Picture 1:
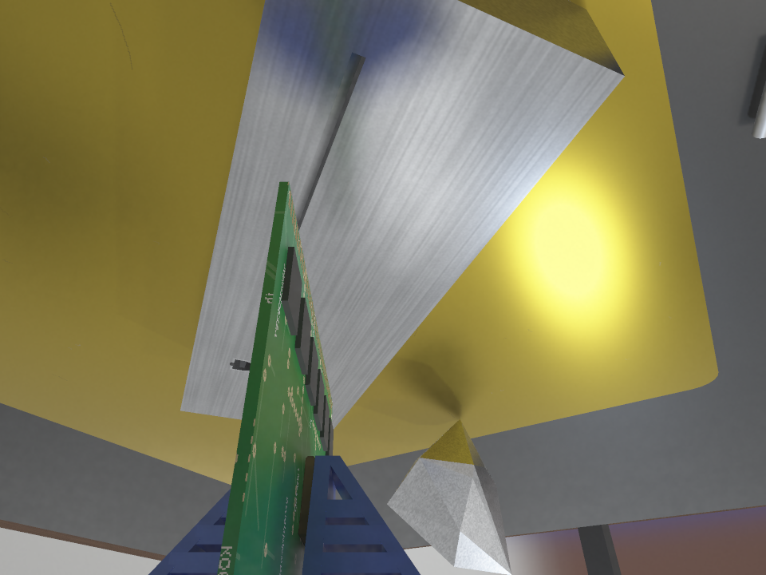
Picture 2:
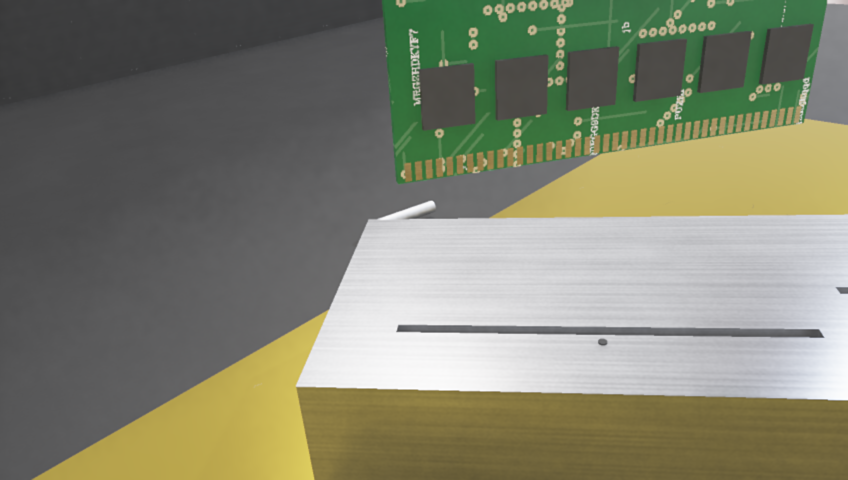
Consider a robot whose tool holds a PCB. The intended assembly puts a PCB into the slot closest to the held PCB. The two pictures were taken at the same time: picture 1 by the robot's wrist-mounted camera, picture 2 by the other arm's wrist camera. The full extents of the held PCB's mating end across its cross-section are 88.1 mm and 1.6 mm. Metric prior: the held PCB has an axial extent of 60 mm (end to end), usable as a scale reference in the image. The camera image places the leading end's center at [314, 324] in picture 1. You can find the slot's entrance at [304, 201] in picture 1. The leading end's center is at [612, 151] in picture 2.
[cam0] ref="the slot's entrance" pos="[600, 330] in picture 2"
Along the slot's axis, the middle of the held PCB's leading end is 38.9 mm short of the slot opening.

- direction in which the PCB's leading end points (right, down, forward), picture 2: [0.06, 0.89, 0.45]
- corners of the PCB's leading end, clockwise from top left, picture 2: [407, 180], [789, 122], [795, 124], [409, 183]
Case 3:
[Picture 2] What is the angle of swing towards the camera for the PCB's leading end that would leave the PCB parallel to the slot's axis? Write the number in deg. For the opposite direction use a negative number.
-1
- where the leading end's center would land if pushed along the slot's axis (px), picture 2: [603, 314]
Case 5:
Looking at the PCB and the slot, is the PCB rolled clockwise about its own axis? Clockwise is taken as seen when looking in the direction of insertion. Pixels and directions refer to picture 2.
no
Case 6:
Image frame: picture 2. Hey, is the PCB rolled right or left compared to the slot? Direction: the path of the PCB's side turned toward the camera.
right
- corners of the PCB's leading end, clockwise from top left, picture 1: [281, 190], [291, 190], [332, 400], [326, 400]
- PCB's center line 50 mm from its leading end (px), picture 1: [295, 564]
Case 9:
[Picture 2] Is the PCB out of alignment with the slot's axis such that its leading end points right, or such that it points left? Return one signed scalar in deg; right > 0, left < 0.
-1
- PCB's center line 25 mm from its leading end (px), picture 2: [621, 21]
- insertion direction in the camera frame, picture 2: [0.07, 0.89, 0.46]
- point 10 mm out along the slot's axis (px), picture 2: [602, 291]
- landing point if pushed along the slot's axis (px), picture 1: [324, 210]
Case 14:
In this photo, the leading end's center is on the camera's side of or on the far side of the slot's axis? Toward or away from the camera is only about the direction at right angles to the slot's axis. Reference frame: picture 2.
far side
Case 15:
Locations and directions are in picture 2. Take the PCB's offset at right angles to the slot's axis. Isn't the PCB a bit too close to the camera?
No
